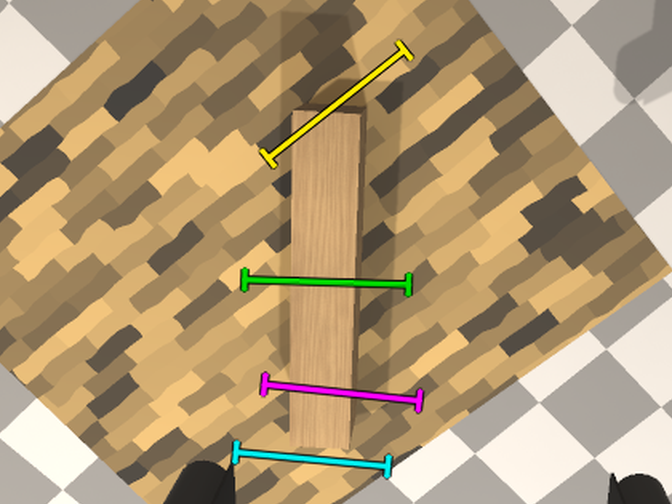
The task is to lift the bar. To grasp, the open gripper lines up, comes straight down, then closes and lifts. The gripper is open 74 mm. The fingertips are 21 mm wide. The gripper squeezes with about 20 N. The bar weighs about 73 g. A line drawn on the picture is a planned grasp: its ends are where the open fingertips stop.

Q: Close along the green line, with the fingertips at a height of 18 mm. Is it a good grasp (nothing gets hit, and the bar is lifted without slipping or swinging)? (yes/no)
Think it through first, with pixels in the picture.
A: Open fingertips: [244, 279] and [408, 284]
Way in: clear.
The fingers overlap it by 10 mm from their tips.
Width at the pads: 28 mm
Once gripped, the pads press on it head-on.
Weight: about 73 g
Center of mass: [327, 279], 1 mm horizontally from the middle of where it's gripped
The pads can hold that.
Answer: yes
